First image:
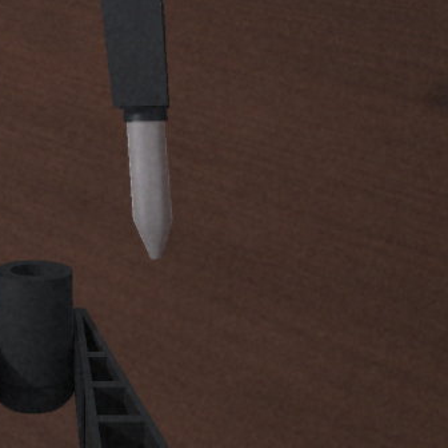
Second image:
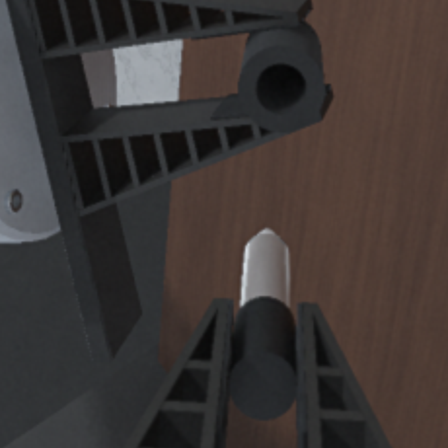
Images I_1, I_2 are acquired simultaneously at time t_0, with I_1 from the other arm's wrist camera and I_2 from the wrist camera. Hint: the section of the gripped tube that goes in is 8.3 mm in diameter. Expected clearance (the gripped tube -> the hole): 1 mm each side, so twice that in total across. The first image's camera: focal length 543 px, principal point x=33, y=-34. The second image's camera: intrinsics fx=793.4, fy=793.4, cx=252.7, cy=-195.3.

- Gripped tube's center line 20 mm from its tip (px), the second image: x=265, y=297
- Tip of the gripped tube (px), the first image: x=155, y=258
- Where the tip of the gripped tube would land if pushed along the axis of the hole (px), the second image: x=268, y=222
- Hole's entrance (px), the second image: x=281, y=89
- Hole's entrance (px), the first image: x=33, y=269
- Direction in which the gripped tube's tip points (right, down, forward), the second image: [0.03, 0.00, 1.00]
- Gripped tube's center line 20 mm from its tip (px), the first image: x=148, y=157
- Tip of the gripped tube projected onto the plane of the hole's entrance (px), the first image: x=157, y=280

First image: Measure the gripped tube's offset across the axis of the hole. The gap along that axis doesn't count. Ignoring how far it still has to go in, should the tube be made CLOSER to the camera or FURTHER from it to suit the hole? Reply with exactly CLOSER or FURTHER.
FURTHER

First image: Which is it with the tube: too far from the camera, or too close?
Too close to the camera, 6.2 mm.
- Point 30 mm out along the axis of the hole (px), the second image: x=277, y=159
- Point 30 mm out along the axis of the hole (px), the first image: x=33, y=129
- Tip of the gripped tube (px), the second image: x=267, y=233

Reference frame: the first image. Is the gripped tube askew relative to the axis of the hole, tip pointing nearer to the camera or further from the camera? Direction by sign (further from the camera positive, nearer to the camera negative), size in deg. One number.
-1

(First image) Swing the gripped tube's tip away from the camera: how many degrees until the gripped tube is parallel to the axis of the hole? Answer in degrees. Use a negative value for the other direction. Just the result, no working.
+1
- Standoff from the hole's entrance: 4.2 mm
